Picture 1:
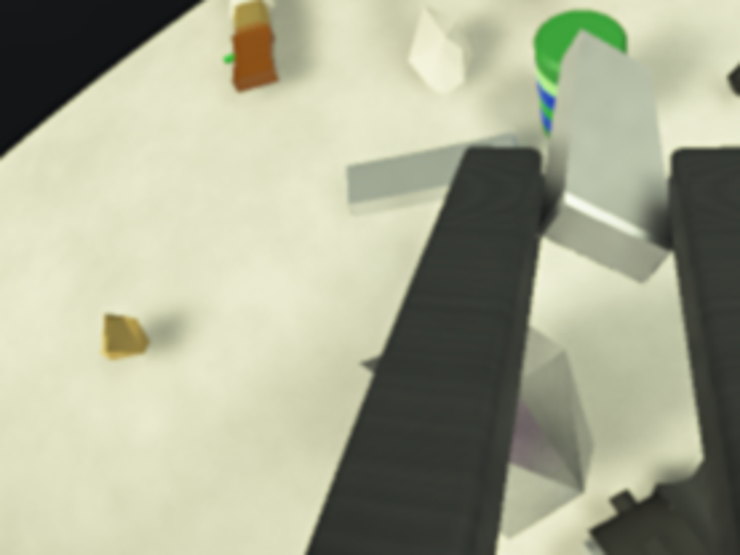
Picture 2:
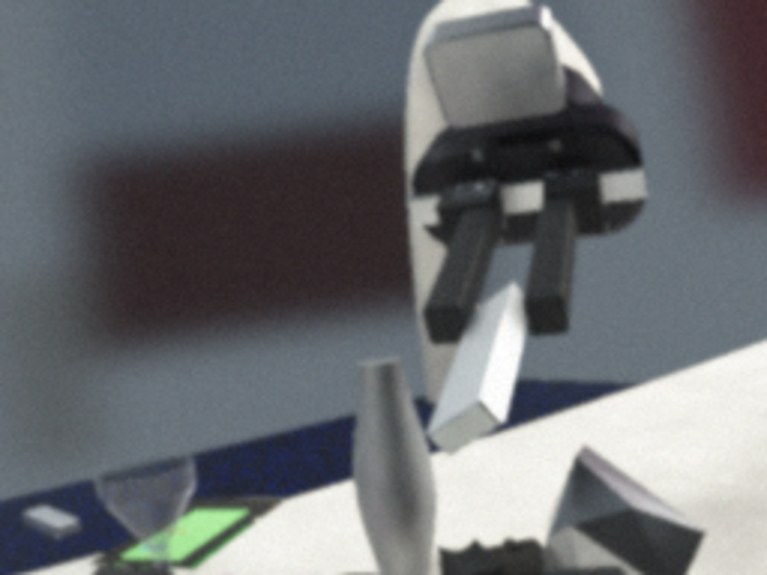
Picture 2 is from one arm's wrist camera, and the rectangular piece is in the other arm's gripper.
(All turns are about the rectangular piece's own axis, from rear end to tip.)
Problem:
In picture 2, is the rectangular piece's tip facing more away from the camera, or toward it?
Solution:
toward

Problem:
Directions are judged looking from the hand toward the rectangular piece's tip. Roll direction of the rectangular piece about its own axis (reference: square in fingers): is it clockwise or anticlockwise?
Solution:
clockwise

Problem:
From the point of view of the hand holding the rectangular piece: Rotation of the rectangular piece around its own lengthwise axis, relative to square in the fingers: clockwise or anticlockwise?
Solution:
clockwise

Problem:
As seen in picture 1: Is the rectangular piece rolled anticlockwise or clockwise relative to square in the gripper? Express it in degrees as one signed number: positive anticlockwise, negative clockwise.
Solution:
-32

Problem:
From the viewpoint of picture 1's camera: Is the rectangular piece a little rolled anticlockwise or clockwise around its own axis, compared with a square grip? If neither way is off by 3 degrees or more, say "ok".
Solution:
clockwise
